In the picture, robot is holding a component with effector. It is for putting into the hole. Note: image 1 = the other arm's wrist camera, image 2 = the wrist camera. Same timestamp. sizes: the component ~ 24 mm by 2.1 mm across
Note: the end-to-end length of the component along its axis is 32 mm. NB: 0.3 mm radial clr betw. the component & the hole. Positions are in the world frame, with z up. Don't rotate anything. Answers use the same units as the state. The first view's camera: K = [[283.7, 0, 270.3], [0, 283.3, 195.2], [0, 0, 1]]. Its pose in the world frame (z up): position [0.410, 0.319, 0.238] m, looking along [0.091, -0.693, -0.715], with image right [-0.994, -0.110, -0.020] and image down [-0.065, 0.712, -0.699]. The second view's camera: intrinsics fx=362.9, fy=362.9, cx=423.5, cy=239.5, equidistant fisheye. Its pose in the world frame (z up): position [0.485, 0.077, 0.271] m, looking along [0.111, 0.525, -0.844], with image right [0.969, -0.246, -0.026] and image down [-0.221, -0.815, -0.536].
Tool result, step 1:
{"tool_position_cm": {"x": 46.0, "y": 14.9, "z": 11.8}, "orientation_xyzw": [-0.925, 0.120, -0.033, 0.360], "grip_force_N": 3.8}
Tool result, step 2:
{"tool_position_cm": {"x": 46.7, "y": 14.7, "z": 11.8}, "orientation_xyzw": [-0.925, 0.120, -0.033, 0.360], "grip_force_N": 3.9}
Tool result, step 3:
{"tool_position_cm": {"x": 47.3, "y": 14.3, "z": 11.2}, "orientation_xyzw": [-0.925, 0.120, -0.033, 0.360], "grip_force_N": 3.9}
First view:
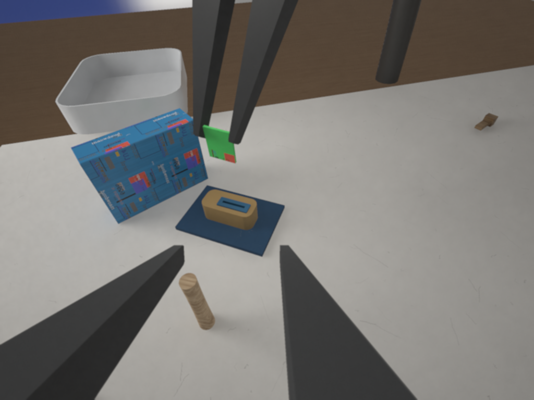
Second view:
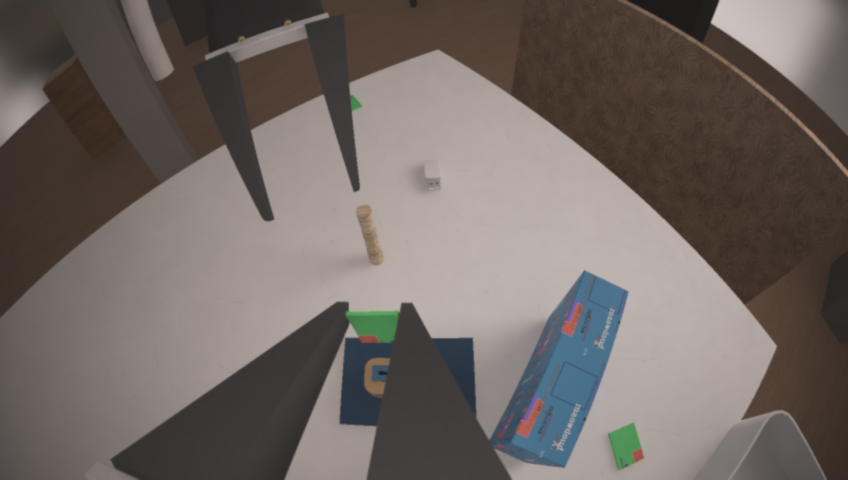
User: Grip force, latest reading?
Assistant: 3.9 N
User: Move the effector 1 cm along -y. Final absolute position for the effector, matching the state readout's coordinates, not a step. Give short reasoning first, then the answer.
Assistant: Now at {"x": 47.3, "y": 14.3, "z": 11.2}
Move by {"x": 0.0, "y": -1.0, "z": 0.0}
x: 47.3 + 0.0 = 47.3
y: 14.3 - 1.0 = 13.3
z: 11.2 + 0.0 = 11.2
So: {"x": 47.3, "y": 13.3, "z": 11.2}
